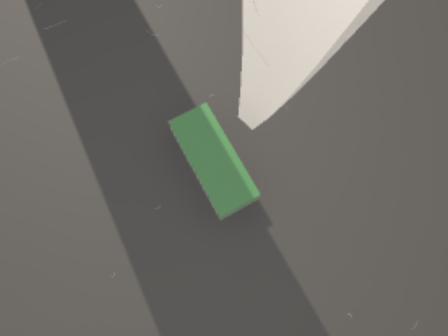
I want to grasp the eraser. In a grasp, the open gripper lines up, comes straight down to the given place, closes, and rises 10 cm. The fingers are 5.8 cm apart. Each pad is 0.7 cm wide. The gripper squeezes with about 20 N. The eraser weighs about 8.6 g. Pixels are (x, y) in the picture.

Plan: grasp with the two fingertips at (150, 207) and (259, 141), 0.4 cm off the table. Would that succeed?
Yes.
